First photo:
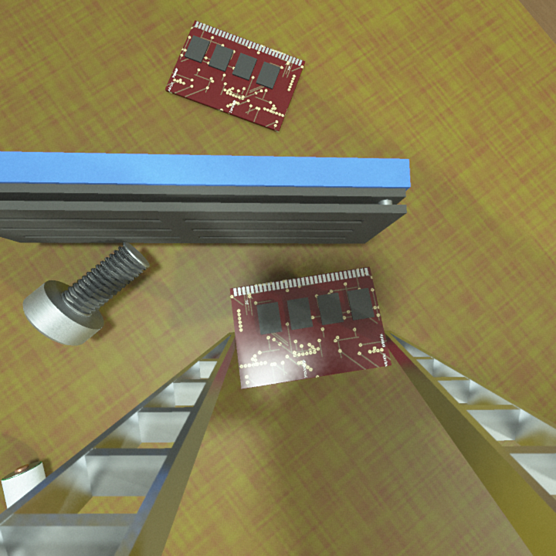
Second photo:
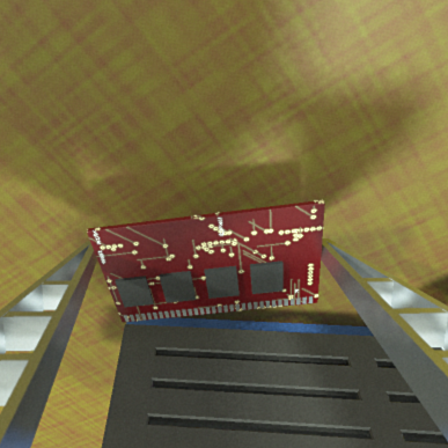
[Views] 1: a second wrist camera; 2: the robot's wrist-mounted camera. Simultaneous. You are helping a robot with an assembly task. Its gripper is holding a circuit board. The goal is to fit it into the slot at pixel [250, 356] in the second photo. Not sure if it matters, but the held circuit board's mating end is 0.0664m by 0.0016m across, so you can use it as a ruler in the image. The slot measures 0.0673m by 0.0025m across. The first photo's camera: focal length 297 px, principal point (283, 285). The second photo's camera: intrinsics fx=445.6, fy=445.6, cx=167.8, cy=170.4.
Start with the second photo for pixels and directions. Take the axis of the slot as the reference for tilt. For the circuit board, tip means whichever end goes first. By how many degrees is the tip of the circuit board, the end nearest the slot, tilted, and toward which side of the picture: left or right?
7° to the right
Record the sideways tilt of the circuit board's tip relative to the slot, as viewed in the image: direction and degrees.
Right, 7°
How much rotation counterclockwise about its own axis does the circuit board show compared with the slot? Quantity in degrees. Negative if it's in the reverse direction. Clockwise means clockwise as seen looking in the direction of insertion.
4
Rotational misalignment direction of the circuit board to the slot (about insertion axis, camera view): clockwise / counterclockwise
counterclockwise
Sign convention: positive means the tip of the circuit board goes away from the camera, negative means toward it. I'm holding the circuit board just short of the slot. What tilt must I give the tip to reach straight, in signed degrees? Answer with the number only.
-8
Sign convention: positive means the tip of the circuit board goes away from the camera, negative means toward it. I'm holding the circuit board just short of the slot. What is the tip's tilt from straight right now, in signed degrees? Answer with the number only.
8
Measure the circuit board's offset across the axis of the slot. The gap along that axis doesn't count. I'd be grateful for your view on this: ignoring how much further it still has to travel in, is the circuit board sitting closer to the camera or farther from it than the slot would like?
farther
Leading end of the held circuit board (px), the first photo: (299, 277)
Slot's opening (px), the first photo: (273, 237)
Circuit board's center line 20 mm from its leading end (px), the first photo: (306, 319)
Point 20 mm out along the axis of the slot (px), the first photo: (273, 280)
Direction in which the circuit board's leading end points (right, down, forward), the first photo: [-0.15, -0.97, 0.21]
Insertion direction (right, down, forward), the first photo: [-0.01, -1.00, 0.10]
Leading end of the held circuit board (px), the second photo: (217, 311)
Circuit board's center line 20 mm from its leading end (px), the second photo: (211, 273)
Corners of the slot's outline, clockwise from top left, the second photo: (157, 348), (346, 358), (348, 364), (156, 354)
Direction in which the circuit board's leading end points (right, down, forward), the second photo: [0.16, 0.78, 0.61]
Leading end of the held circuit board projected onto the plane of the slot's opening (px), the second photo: (215, 346)
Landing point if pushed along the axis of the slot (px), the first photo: (299, 239)
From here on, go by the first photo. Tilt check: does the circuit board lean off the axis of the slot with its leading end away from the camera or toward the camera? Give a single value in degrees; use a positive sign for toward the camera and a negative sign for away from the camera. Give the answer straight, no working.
-7
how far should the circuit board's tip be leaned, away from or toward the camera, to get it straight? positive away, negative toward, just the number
-7°
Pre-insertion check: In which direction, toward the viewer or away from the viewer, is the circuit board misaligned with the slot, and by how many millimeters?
Away from the viewer, 4 mm
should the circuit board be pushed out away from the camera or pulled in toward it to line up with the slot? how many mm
pulled in toward the camera, 4 mm
